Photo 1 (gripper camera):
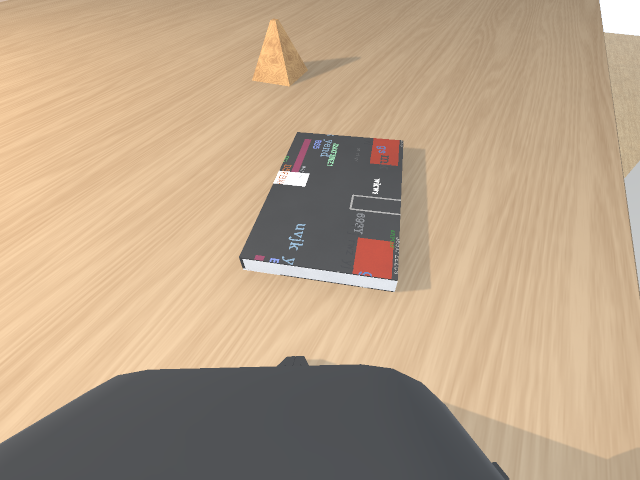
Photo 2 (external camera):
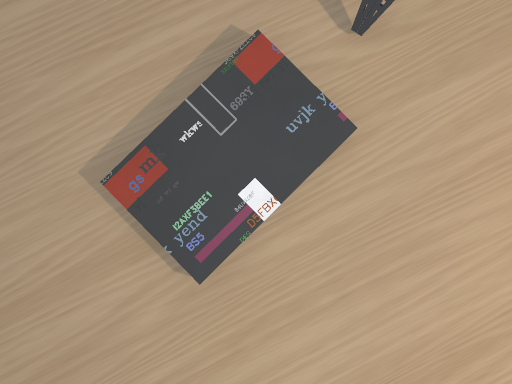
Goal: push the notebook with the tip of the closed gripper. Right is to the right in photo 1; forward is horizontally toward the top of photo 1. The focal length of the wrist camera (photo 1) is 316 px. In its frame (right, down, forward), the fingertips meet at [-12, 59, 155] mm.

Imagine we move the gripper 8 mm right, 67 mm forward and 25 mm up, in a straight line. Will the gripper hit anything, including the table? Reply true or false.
false

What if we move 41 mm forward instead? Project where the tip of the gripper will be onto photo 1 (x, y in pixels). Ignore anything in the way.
[299, 289]
